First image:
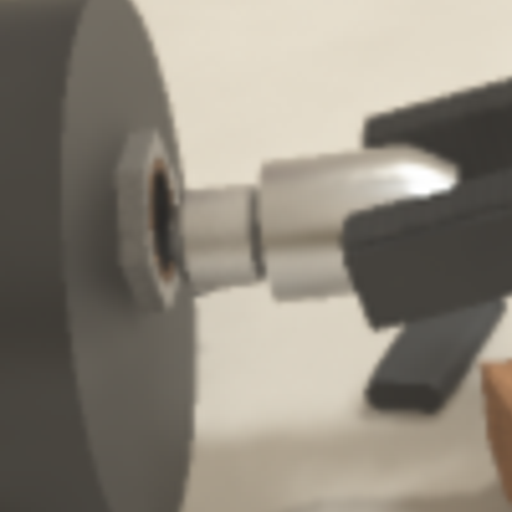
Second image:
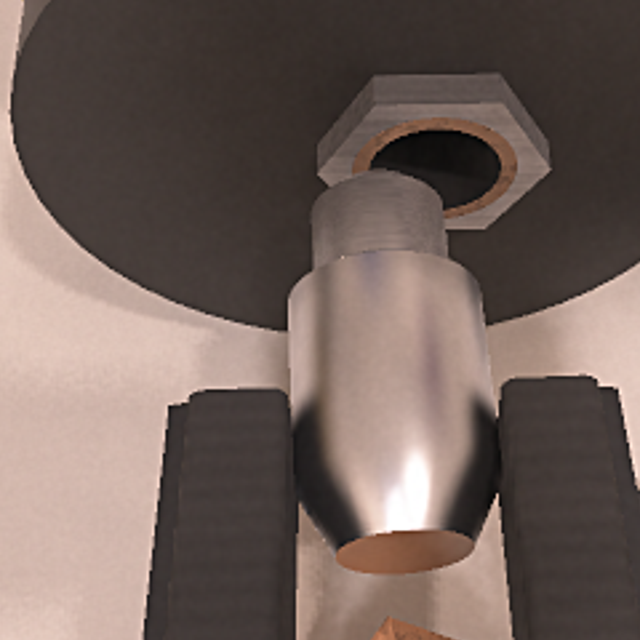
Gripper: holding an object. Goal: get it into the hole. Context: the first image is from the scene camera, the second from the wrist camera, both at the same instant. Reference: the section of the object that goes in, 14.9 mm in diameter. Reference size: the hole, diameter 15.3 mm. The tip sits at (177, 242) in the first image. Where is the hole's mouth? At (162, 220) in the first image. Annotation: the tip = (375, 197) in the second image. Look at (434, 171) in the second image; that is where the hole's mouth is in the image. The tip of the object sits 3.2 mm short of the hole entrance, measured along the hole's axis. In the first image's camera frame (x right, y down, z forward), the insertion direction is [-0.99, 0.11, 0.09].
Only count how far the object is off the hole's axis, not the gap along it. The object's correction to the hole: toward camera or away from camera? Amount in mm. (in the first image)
Away from camera, 6.0 mm.
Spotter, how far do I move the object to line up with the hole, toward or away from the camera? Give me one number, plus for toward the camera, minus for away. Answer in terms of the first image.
-6.0 mm
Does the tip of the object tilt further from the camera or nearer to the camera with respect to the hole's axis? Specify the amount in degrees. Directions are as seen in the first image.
2° nearer
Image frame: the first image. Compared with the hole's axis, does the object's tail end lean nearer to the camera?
No
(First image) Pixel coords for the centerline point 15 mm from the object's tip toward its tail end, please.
(278, 231)
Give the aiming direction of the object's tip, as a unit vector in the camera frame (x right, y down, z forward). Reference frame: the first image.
[-0.99, 0.12, 0.05]
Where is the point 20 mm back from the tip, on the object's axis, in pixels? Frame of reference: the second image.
(388, 352)
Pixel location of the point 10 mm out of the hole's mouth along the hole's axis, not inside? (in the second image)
(439, 244)
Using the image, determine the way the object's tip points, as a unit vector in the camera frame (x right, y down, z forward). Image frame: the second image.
[-0.09, -0.89, 0.45]
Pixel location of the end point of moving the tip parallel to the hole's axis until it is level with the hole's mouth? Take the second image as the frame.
(375, 175)
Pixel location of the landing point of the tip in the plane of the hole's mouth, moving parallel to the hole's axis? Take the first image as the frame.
(156, 244)
